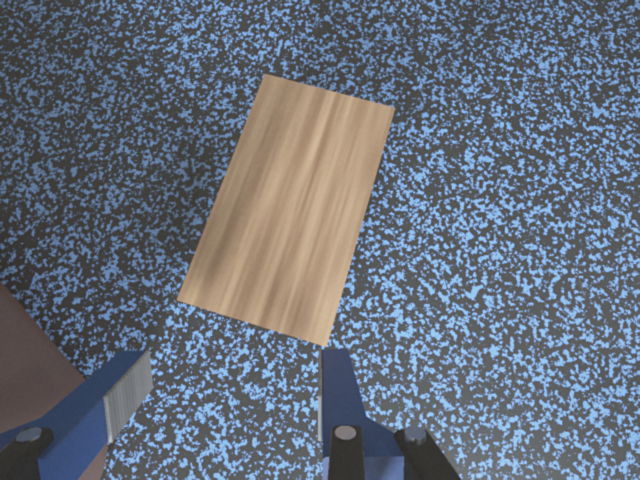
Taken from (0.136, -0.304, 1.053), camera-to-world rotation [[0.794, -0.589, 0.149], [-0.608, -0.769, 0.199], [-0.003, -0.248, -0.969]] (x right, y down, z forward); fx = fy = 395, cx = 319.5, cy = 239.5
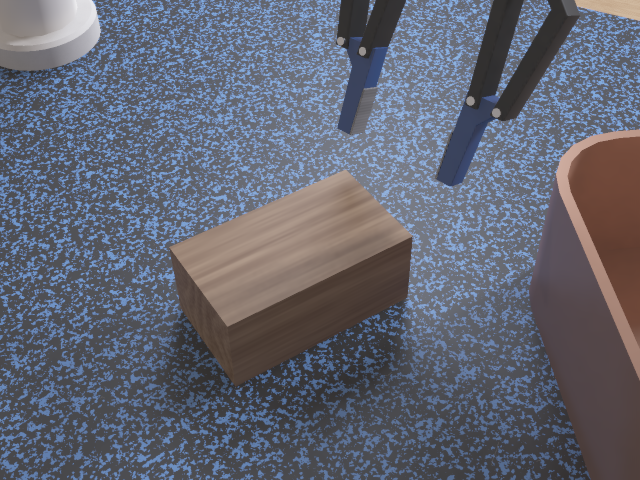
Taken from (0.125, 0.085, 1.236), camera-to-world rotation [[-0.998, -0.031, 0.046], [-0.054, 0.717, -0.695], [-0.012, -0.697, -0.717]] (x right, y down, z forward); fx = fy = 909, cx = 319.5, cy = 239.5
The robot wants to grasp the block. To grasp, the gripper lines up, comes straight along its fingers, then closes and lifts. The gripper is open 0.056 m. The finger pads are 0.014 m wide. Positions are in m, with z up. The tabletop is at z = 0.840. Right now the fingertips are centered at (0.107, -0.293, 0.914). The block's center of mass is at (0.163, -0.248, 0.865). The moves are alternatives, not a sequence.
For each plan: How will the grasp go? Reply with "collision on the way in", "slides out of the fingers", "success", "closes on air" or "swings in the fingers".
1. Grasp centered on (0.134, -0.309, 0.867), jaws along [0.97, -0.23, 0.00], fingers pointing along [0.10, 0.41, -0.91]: slides out of the fingers
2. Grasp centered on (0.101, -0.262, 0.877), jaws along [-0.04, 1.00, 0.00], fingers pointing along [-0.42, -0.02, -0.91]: slides out of the fingers
